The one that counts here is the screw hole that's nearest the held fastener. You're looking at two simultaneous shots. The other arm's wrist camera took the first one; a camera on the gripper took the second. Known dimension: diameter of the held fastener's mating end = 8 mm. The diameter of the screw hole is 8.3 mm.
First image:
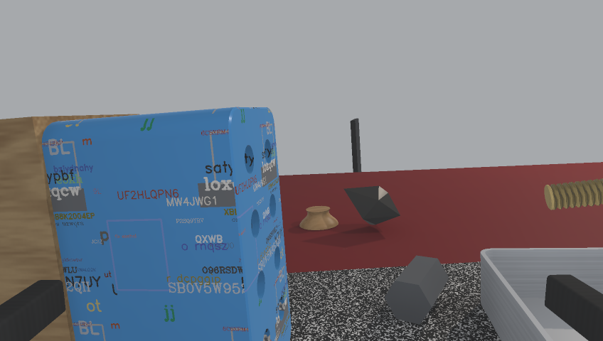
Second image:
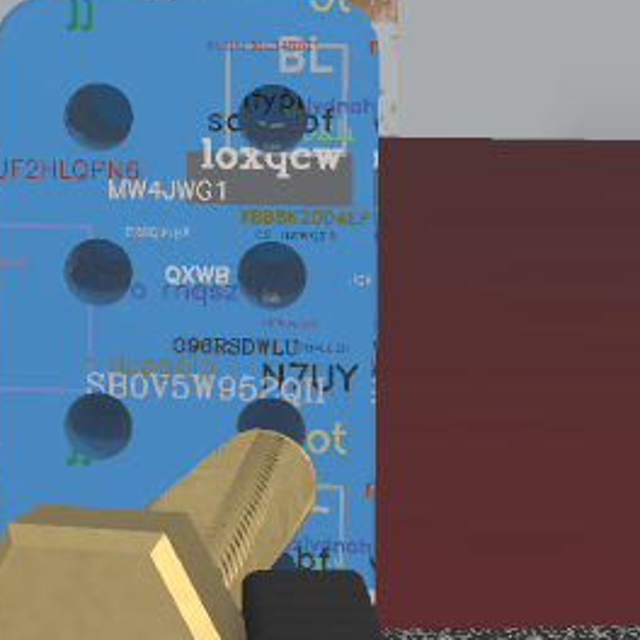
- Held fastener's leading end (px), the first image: (547, 197)
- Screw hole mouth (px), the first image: (272, 205)
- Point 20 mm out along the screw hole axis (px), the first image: (330, 204)
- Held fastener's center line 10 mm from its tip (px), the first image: (586, 193)
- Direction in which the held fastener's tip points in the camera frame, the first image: [-0.93, 0.14, 0.33]
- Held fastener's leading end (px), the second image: (264, 482)
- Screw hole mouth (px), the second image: (271, 275)
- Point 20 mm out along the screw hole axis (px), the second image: (270, 307)
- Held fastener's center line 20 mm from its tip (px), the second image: (214, 534)
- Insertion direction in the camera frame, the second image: [0.11, -0.06, 0.99]
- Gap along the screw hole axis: 86 mm
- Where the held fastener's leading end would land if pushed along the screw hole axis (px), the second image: (271, 275)
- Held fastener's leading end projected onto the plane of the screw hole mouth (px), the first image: (272, 205)

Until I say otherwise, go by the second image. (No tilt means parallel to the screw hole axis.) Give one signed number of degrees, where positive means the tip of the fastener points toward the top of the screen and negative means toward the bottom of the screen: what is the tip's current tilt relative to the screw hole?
-7

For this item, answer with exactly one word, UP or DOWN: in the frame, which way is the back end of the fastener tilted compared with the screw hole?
UP

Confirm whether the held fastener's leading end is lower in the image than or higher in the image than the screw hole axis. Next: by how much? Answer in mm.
0 mm

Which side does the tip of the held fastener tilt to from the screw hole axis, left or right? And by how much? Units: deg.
8° right

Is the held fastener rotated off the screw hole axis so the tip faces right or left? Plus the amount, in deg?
8° right

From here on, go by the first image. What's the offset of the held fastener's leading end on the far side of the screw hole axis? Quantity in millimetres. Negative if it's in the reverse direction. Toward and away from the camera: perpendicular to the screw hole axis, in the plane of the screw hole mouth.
0

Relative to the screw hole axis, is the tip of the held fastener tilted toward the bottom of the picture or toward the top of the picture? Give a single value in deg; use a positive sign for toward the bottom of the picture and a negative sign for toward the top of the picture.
5
